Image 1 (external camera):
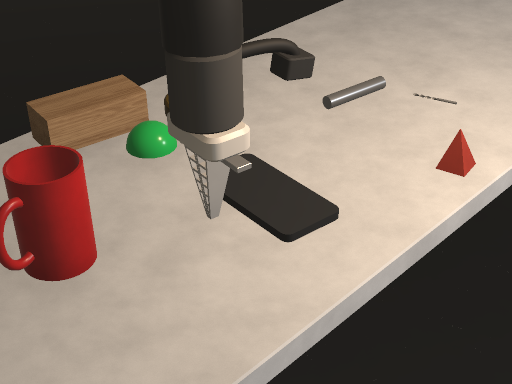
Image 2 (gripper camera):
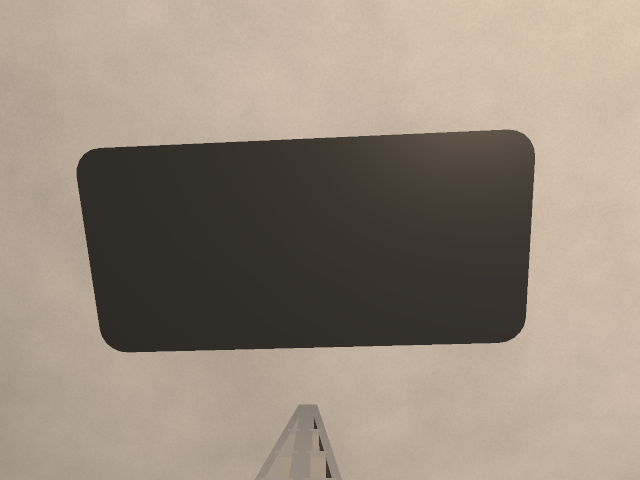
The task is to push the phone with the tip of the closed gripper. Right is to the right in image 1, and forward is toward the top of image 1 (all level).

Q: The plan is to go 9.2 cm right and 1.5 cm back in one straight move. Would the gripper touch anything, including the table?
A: Yes
